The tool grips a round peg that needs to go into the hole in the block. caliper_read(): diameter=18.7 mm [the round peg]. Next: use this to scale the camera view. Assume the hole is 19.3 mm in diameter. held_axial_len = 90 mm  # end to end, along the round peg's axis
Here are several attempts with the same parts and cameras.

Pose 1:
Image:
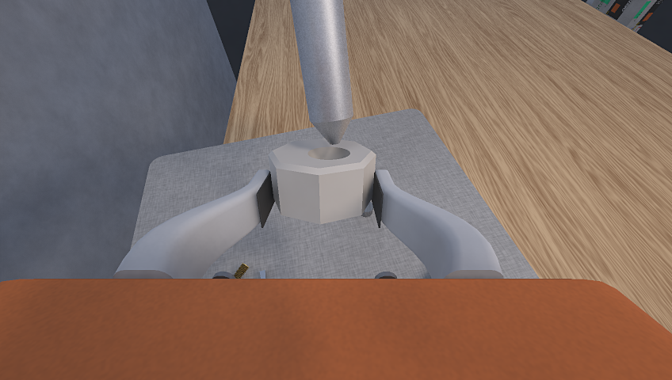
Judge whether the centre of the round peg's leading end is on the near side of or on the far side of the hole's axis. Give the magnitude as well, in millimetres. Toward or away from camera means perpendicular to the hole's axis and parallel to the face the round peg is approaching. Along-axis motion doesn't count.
Near side, 1 mm

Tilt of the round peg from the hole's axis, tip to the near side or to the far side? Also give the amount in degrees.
0°

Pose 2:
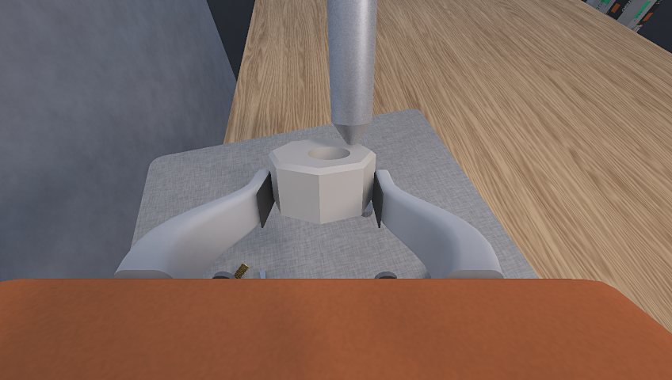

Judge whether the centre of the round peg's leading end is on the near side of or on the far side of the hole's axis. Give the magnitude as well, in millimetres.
Far side, 8 mm

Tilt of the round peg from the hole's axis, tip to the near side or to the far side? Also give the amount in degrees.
Far side, 3°

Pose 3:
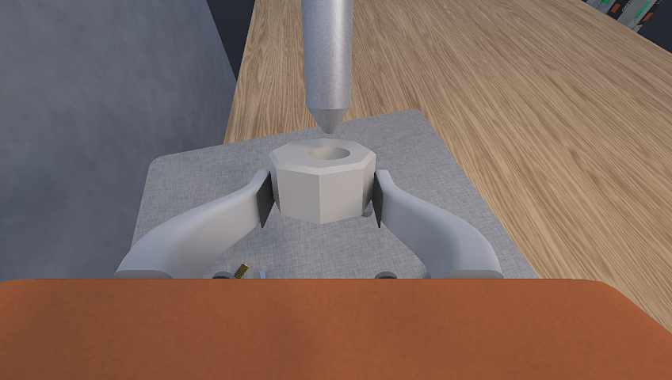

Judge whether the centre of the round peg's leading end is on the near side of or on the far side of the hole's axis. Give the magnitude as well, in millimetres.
0 mm

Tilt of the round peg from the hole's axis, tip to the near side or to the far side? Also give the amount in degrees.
0°

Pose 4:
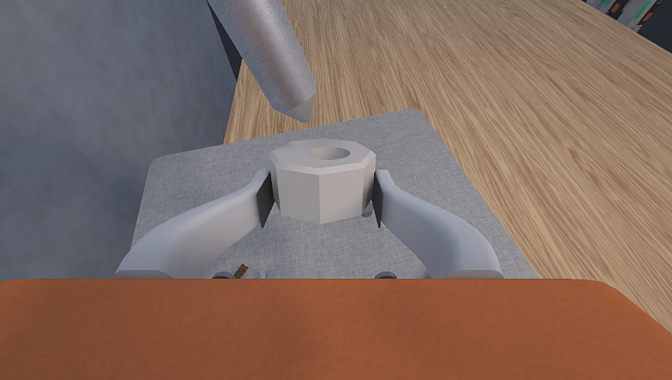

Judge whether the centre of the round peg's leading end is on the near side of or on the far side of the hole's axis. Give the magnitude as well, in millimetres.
Near side, 5 mm

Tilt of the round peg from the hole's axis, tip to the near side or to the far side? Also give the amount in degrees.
Far side, 23°

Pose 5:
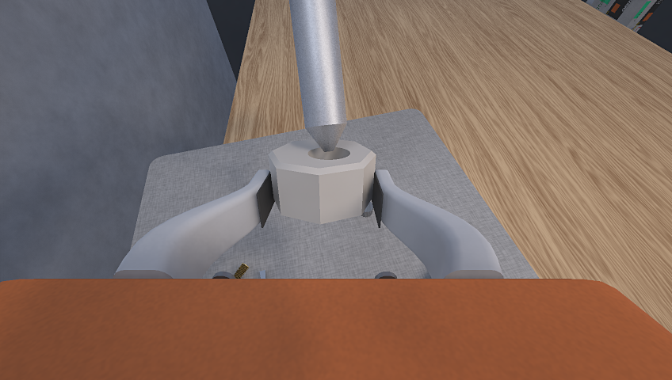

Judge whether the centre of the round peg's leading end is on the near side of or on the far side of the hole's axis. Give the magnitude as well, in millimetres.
0 mm

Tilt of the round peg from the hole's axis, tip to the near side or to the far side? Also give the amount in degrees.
Near side, 14°

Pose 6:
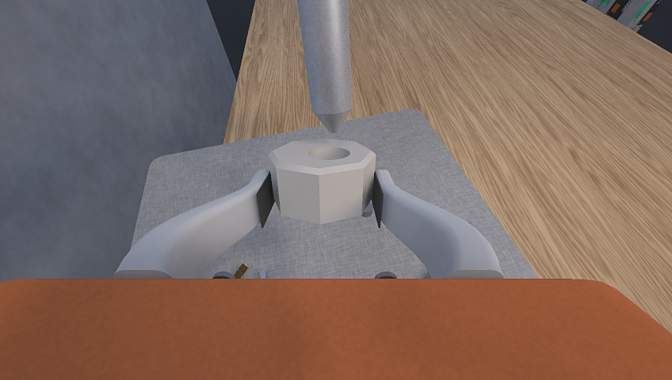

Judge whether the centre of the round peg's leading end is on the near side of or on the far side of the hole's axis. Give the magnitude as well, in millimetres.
Far side, 10 mm

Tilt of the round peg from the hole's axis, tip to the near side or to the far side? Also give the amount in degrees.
Far side, 8°

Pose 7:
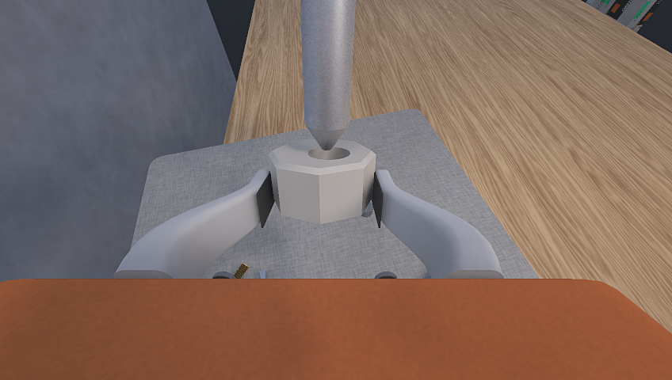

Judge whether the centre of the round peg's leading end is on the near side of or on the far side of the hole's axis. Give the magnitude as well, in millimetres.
Near side, 2 mm

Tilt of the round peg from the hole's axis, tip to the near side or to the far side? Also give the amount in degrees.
Far side, 5°

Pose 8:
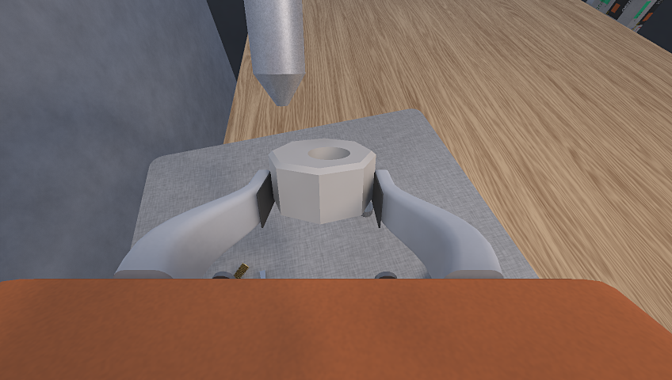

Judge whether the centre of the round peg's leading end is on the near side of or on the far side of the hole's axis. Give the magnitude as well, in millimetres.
Near side, 7 mm

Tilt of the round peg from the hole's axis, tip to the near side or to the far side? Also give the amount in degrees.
0°
